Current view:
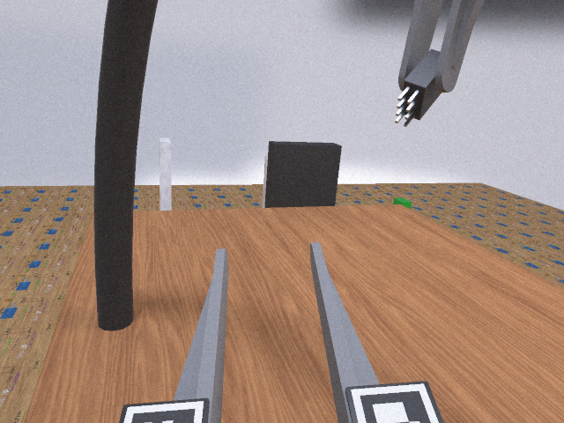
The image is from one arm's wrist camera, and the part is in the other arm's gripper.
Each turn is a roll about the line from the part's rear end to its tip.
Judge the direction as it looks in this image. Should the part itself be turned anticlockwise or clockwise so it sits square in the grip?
Anticlockwise
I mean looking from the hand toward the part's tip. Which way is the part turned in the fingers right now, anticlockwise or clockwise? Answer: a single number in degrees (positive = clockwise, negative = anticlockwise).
-24.0
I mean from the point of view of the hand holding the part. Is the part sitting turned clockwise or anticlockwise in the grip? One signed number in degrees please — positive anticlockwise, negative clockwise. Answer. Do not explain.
24.0
